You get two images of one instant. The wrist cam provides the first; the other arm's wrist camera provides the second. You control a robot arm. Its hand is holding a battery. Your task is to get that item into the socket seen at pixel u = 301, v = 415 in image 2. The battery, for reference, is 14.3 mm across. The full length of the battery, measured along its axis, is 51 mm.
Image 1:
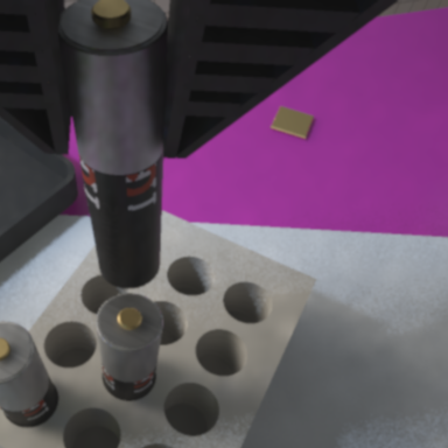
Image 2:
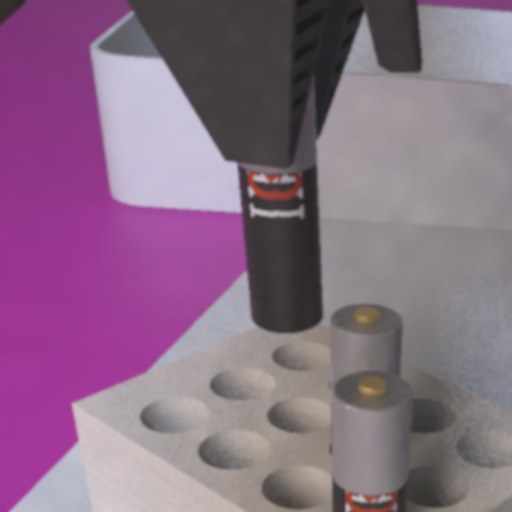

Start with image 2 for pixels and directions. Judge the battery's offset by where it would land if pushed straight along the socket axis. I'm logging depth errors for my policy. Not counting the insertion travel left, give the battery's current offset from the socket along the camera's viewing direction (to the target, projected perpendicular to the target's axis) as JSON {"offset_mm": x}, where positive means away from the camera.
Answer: {"offset_mm": -9.5}
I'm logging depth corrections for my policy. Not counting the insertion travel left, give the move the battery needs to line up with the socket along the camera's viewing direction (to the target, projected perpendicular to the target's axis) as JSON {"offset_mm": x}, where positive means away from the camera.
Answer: {"offset_mm": 9.5}
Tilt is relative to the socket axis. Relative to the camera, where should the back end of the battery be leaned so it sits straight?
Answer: Away from the camera
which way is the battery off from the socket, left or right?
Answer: left
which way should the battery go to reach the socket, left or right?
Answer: right
